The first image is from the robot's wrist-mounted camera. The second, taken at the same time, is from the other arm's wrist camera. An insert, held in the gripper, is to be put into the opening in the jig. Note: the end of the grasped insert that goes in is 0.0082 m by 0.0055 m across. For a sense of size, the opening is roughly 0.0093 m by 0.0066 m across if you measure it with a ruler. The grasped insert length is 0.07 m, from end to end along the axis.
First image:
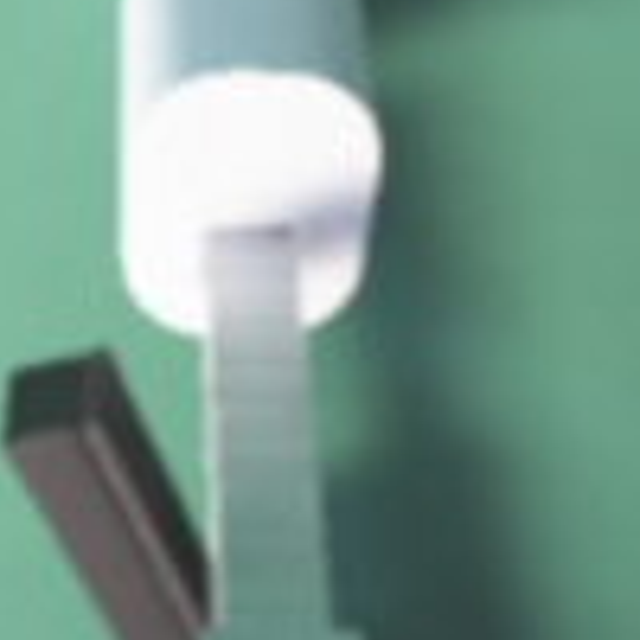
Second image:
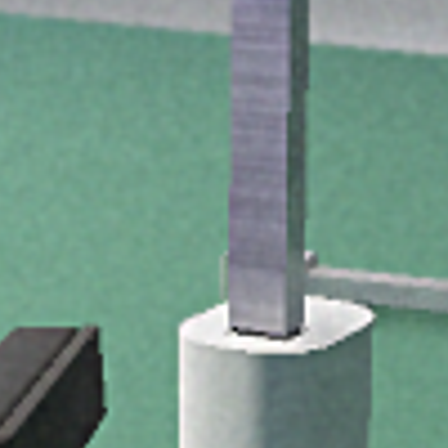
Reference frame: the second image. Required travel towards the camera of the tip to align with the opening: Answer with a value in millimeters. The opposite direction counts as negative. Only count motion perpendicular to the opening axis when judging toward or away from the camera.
0.6
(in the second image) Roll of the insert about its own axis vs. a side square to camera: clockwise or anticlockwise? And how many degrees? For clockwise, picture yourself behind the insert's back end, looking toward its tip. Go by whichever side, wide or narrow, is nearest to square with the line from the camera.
Unclear from this view: somewhere between 41° clockwise and 7° clockwise. A closer look or another angle would help.
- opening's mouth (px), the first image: (251, 257)
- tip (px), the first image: (248, 254)
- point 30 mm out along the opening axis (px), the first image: (266, 496)
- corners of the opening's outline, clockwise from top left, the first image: (202, 226), (306, 228), (298, 287), (198, 285)
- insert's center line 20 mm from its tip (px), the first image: (258, 406)
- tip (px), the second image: (266, 328)
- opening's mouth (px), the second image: (266, 331)
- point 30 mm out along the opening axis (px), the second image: (268, 102)
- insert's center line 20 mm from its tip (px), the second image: (268, 178)
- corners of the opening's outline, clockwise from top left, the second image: (222, 332), (247, 320), (310, 329), (286, 342)
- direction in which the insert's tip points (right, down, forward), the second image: [-0.03, 0.97, 0.22]
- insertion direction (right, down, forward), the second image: [-0.03, 0.97, 0.23]
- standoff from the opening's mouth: 0.2 mm
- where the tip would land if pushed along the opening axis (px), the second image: (266, 329)
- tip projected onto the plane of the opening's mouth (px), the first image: (248, 253)
